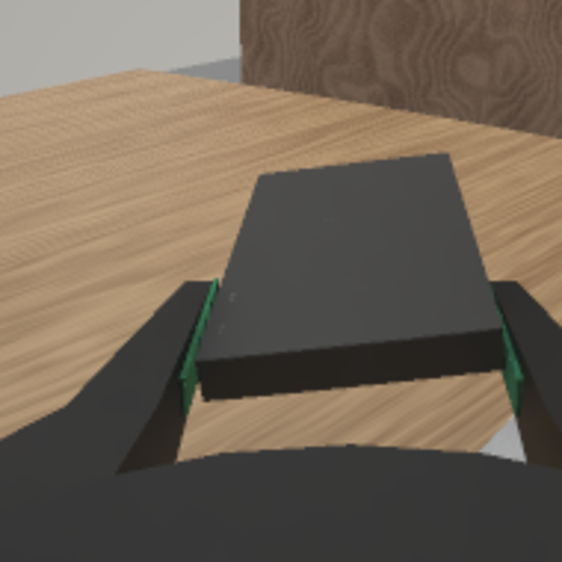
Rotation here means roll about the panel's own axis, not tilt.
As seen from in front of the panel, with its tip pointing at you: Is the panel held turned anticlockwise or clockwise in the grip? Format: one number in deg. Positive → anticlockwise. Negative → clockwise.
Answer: -7
